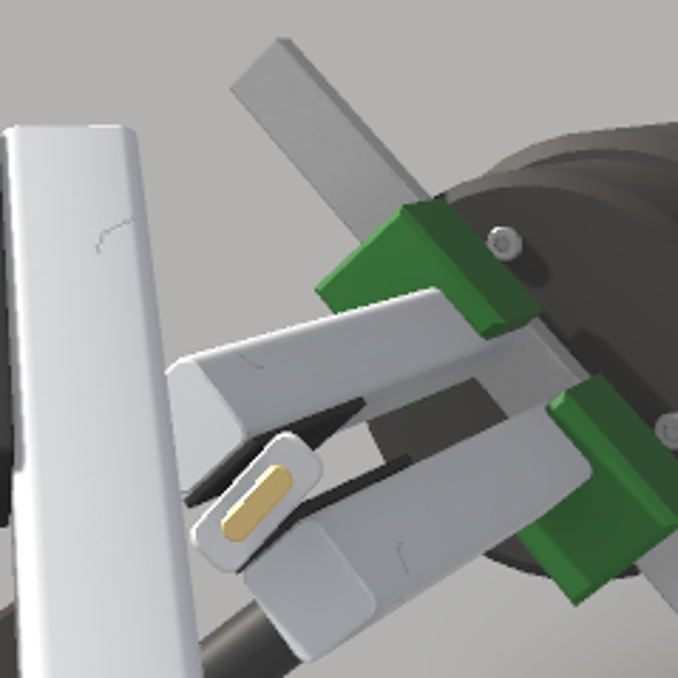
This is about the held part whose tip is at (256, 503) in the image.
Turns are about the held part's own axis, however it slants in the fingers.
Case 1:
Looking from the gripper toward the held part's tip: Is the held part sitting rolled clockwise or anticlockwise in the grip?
clockwise

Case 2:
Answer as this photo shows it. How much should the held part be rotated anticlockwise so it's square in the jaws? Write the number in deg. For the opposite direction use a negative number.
-9.5
